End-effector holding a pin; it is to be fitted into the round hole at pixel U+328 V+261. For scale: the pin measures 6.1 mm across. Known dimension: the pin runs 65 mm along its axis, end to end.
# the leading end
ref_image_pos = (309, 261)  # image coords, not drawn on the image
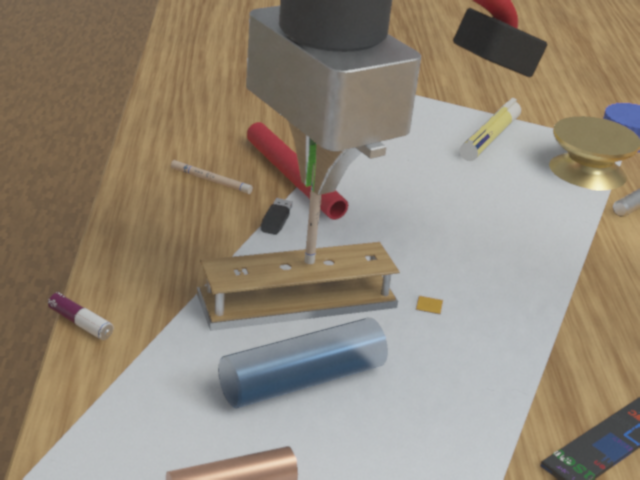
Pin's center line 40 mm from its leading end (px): (315, 203)
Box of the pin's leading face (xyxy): [304, 258, 314, 264]
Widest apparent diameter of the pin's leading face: 10 px
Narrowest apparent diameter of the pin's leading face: 6 px
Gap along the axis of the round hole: 2 mm
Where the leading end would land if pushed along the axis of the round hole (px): (309, 264)
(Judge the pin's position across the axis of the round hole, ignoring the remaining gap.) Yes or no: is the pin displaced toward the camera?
Yes
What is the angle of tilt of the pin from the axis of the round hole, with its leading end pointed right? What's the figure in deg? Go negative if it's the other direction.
0
